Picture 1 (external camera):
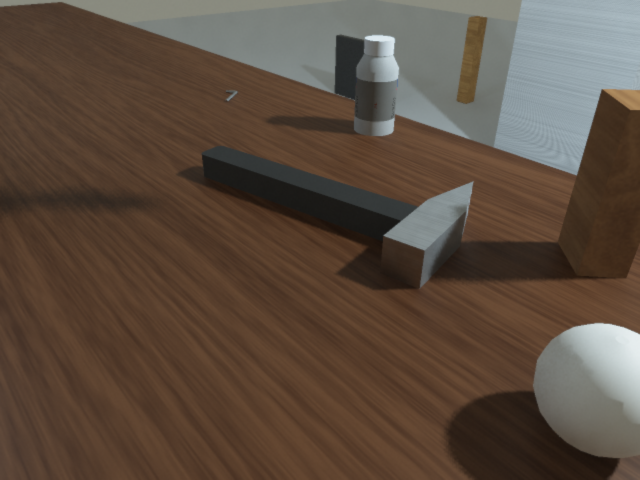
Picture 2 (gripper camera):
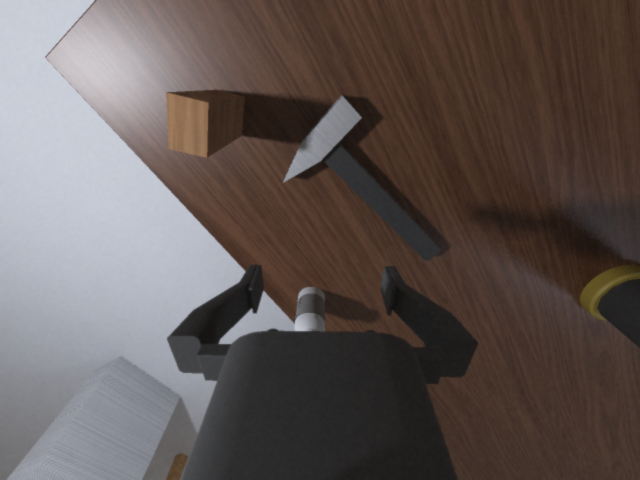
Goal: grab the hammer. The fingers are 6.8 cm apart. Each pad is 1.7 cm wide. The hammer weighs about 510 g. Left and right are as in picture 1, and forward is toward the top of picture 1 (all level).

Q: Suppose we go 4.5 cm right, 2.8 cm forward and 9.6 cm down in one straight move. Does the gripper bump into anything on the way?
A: No
